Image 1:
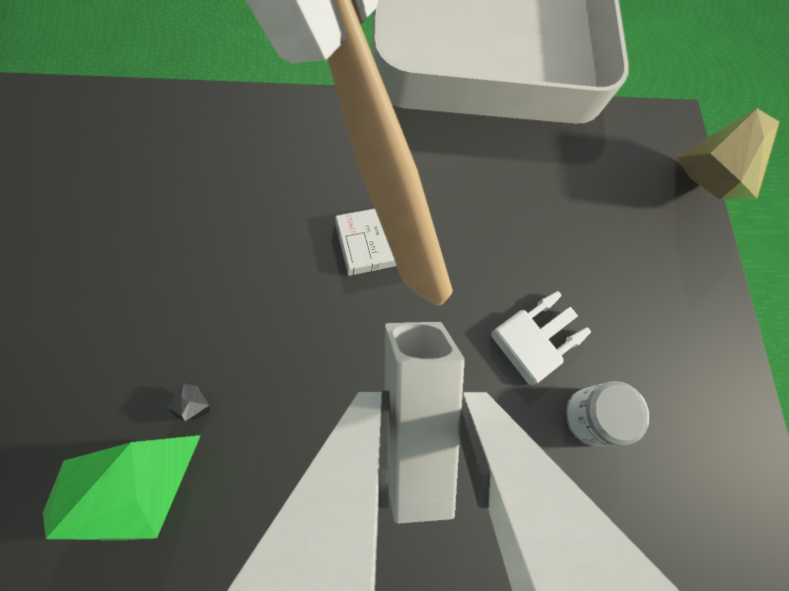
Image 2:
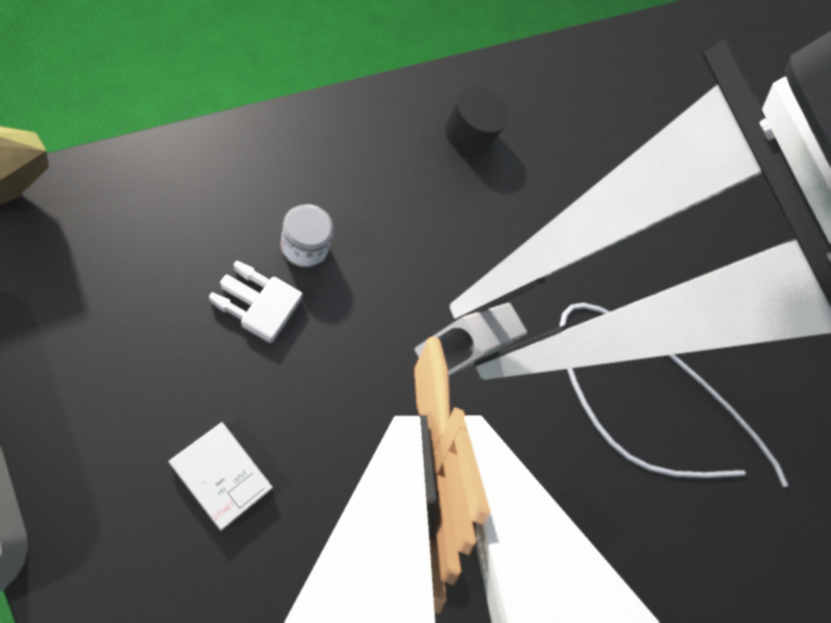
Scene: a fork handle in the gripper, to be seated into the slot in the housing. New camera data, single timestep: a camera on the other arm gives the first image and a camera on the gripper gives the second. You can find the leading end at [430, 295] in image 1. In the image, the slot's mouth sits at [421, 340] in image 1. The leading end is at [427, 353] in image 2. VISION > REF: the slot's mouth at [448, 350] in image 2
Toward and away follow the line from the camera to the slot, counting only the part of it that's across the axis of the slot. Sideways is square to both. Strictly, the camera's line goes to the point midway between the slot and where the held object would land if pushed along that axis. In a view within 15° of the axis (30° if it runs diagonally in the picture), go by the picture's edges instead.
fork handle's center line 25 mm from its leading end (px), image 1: [401, 212]
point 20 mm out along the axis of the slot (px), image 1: [424, 258]
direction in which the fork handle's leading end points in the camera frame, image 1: [0.28, 0.66, 0.69]
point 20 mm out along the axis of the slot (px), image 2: [419, 362]
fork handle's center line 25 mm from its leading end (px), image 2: [430, 377]
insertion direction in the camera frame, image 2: [0.53, -0.14, 0.84]
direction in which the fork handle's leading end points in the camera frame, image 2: [-0.02, -0.21, 0.98]
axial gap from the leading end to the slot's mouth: 10.6 mm
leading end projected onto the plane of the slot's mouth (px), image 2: [442, 348]
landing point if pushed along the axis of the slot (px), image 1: [428, 337]

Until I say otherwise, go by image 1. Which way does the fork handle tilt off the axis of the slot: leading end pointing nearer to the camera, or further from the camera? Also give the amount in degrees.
further, 29.9°

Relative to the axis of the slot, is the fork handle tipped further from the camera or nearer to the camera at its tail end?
nearer

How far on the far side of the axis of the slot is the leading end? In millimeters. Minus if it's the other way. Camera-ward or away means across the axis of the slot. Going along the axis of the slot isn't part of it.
2.0

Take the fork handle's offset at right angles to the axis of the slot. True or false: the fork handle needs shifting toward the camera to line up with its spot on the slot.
True

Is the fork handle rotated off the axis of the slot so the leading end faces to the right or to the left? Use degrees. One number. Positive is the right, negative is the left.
14.8

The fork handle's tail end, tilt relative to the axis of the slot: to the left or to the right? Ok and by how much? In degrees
left, 14.8°

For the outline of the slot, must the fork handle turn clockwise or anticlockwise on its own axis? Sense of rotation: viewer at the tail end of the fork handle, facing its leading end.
clockwise

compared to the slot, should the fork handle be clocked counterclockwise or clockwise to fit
clockwise

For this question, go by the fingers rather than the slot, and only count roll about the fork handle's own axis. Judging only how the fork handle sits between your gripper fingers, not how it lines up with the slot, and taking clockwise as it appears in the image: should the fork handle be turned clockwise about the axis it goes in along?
No

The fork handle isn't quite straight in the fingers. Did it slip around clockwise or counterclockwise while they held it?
It slipped around clockwise, 22.9 degrees.
